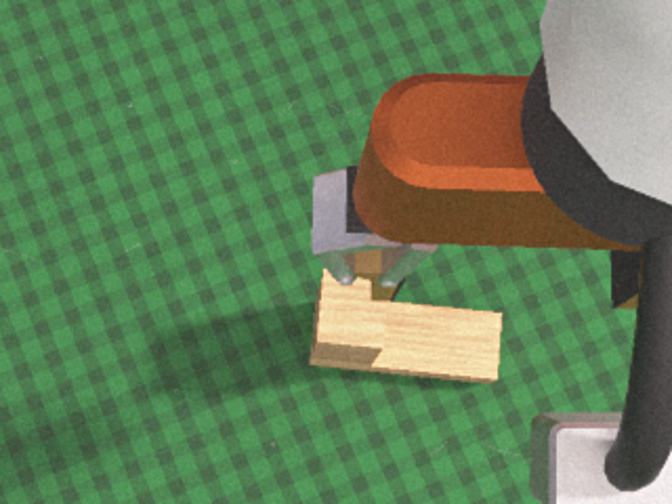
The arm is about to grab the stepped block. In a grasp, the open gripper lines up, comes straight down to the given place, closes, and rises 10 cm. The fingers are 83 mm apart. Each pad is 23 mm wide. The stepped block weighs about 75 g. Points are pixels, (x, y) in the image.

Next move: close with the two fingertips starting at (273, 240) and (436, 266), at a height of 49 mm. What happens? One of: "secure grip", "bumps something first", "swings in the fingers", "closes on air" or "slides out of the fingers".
closes on air
